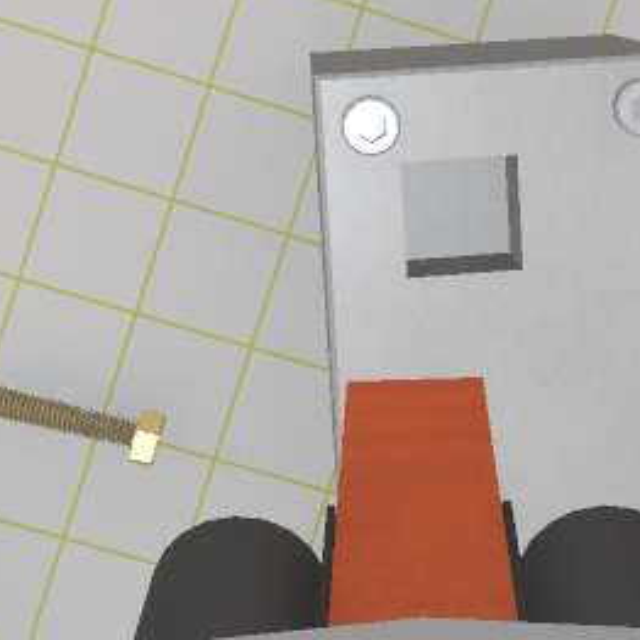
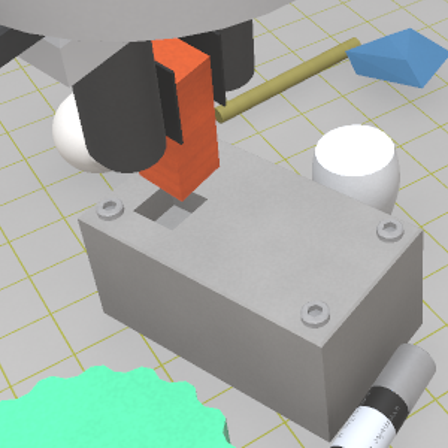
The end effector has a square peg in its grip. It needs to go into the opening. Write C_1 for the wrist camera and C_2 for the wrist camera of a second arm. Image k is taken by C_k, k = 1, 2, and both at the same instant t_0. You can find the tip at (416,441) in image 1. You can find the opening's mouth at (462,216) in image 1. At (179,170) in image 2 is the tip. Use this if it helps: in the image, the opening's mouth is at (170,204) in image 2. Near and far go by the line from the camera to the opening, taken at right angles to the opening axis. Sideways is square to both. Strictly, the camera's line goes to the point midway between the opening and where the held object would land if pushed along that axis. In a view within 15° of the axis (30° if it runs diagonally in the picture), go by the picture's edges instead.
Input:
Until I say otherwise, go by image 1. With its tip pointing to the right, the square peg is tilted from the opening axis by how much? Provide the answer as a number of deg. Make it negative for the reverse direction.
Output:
+8

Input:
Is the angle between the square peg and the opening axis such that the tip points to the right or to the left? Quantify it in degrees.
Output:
8 deg right

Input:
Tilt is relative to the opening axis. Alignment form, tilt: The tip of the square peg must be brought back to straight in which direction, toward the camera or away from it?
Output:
The tip must be brought back 6° away from the camera.

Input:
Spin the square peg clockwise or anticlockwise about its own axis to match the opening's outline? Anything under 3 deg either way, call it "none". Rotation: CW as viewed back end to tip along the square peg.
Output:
none

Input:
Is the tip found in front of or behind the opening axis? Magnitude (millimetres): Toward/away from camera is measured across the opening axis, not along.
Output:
11.1 mm behind

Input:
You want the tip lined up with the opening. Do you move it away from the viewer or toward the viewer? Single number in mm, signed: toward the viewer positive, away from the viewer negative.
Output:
+11.1
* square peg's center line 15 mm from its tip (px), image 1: (420,542)
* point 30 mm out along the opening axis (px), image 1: (510,287)
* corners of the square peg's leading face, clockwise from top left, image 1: (346,381), (482,377), (485,499), (352,503)
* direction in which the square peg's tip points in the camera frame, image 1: [0.01, -0.21, 0.98]
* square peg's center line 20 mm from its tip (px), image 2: (171,105)
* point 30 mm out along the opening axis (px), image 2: (150,105)
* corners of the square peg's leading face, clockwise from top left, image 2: (139,174), (178,141), (219,166), (181,201)
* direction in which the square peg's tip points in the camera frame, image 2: [-0.07, 0.69, 0.72]
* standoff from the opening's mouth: 23.8 mm
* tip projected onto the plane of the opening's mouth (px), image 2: (194,249)
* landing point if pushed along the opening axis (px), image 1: (394,357)

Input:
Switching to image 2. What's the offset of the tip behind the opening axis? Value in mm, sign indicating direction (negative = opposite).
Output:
-16.3

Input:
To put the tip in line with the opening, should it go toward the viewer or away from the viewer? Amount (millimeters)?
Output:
16.3 mm away

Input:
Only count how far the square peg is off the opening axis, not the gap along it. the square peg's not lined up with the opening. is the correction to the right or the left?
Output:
to the left

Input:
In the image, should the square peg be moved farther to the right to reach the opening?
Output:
No
